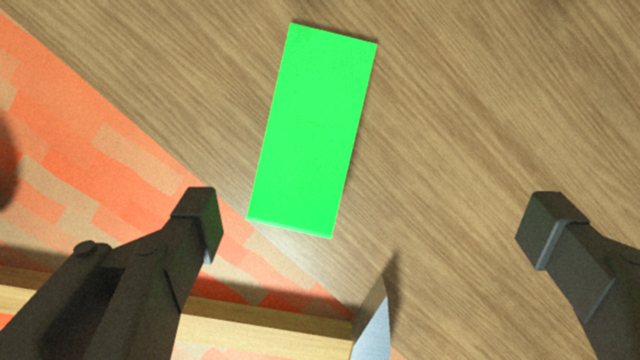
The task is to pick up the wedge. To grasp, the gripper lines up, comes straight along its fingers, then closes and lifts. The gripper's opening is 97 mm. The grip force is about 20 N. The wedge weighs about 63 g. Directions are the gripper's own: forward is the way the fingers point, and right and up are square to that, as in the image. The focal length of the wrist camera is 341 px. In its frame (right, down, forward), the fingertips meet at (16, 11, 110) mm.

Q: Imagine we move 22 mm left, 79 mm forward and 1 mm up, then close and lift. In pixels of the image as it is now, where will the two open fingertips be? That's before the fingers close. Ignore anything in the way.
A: (219, 117) and (406, 118)

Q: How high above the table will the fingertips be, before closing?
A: 9 mm

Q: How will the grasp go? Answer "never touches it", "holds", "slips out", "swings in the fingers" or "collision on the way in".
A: holds

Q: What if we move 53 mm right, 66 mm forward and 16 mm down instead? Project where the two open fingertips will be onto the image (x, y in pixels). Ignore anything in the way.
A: (363, 159) and (556, 161)

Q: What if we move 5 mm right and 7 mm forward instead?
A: (241, 199) and (528, 203)

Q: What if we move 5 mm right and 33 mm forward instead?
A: (254, 162) and (496, 165)
